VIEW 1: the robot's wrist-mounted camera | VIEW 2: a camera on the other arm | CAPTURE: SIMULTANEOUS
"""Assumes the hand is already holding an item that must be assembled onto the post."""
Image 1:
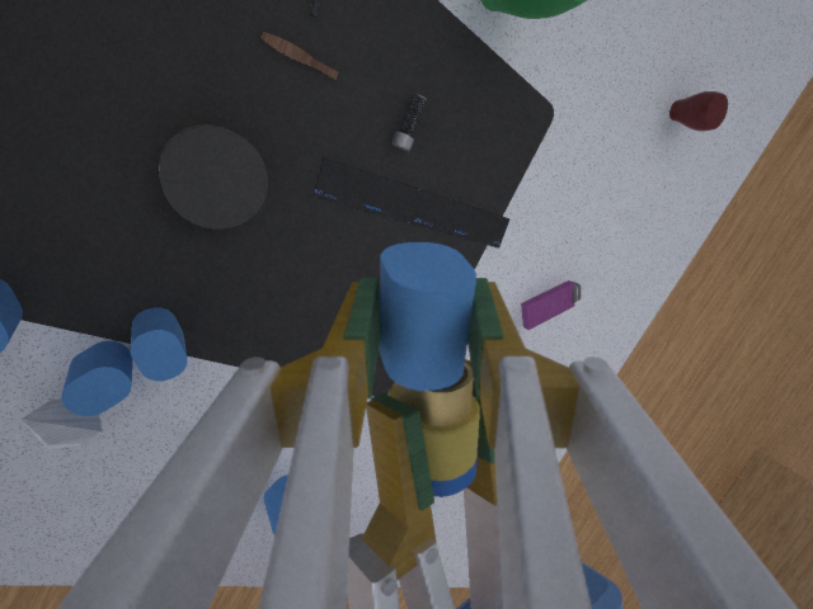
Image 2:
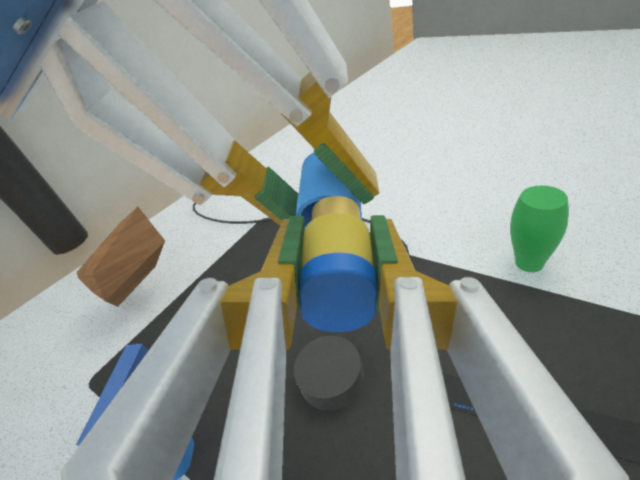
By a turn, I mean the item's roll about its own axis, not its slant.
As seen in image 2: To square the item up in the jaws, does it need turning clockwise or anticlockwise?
anticlockwise

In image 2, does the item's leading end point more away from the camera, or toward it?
toward

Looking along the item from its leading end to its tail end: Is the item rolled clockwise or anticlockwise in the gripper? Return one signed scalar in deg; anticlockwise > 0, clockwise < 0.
-16

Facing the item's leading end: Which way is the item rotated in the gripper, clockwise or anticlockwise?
clockwise
